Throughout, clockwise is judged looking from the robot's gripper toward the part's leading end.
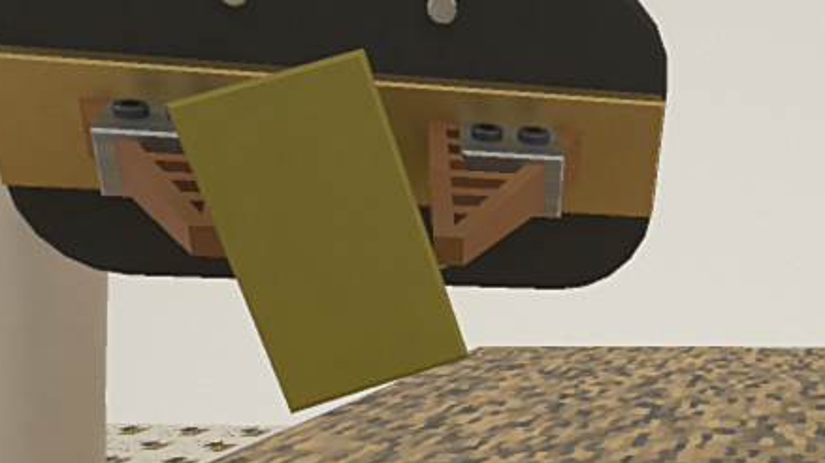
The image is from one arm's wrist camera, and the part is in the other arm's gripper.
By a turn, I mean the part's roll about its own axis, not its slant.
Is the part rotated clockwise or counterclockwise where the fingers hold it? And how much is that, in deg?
19° clockwise
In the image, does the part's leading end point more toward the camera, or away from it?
toward
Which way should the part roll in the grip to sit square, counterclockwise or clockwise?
counterclockwise
